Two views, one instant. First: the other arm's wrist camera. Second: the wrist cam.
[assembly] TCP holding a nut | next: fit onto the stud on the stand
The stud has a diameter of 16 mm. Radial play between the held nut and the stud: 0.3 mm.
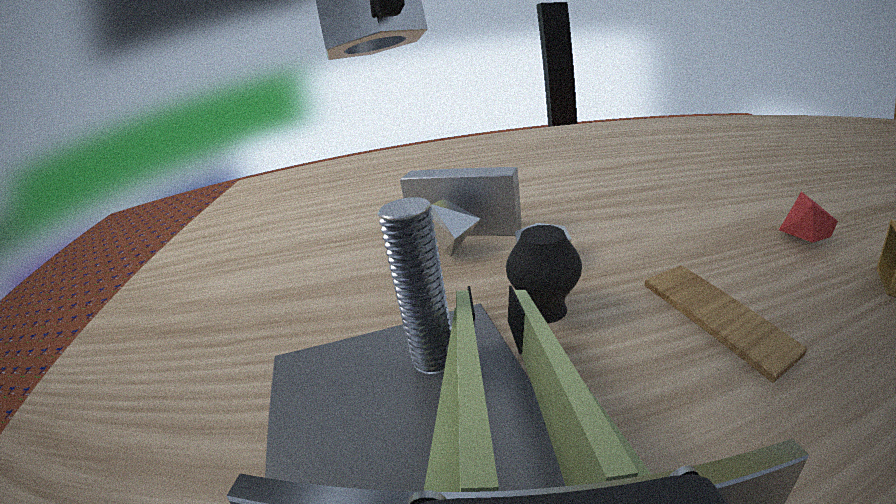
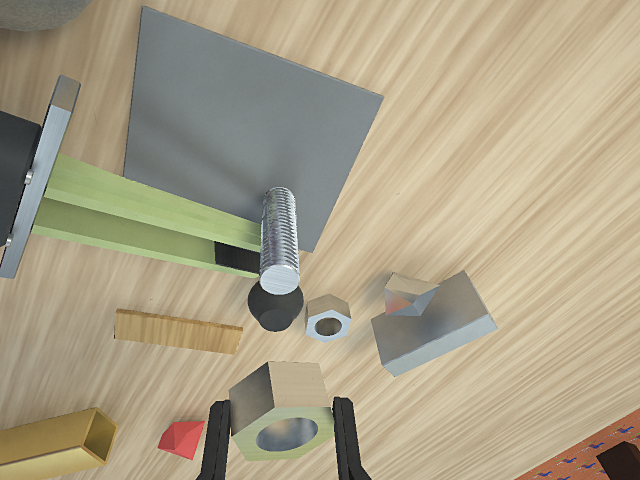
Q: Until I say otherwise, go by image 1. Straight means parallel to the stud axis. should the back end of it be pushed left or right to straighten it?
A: right
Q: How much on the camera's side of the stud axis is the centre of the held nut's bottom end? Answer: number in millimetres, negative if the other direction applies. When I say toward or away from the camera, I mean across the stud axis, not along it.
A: +0.1
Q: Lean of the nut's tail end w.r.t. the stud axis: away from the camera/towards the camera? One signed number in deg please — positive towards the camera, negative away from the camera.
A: -8
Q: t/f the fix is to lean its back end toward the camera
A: true
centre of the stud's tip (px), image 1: (403, 206)
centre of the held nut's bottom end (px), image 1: (375, 45)
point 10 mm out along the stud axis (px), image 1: (397, 173)
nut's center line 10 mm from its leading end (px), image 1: (367, 10)
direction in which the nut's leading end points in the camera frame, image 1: [0.20, 0.92, 0.33]
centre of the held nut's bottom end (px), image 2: (279, 389)
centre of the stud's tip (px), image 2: (279, 280)
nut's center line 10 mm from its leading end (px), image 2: (285, 422)
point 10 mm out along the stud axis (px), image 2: (279, 299)
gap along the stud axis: 46.1 mm
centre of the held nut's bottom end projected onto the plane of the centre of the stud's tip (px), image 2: (279, 280)
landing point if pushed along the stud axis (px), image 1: (403, 206)
